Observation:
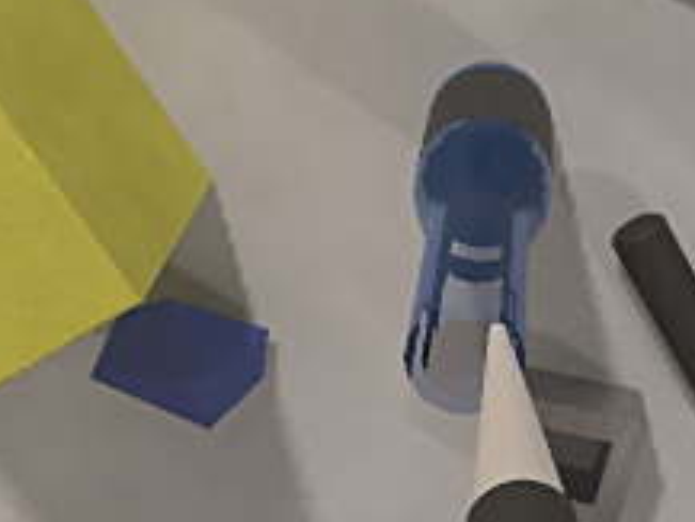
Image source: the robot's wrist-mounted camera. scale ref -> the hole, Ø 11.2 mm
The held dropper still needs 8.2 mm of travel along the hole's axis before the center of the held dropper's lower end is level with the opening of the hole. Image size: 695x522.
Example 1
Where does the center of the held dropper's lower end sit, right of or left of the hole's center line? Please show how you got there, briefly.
Leading end at x=497, y=330, hole at x=464, y=359
Gap along the axis ≈ 8.2 mm
Pushed straight in, it lands at x=499, y=304
Its miss has a component of 29.5 px right
Scale that way ≈ 7.8 px/mm
Offset = 29.5 / 7.8 = 3.8 mm
=> right
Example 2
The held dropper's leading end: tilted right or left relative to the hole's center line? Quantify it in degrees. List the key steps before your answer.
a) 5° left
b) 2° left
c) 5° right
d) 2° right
Leading end at x=497, y=330
30 mm back along its center line: x=513, y=458
If it were straight, that would be at x=490, y=442
The difference has a component of 24.4 px right
At about 9.39 px/mm, that's 24.4 / 9.39 = 2.6 mm
Its rear end leans asin(2.6 / 30) = 5° that way, so its leading end points left
=> a
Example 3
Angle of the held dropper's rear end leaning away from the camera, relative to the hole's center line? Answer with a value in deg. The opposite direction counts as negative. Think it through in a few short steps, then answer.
If it were straight, the held dropper would be seen about 23° from end-on
It's seen about 27° from end-on
Its rear end leans 27 - 23 = 4° away from the camera, so its leading end points towards the camera
=> +4
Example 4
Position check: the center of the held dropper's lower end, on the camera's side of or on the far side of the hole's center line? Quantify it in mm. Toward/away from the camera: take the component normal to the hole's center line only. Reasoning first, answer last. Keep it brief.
Leading end at x=497, y=330, hole at x=464, y=359
Gap along the axis ≈ 8.2 mm
Pushed straight in, it lands at x=499, y=304
Its miss has a component of 57.5 px towards the camera
Scale that way ≈ 7.16 px/mm
Offset = 57.5 / 7.16 = 8.0 mm
=> 8.0 mm to the camera's side
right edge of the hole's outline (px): x=508, y=363
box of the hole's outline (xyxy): [421, 319, 508, 398]
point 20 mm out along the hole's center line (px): x=457, y=429
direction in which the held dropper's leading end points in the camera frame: [-0.03, -0.48, 0.87]
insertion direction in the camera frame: [0.05, -0.43, 0.90]
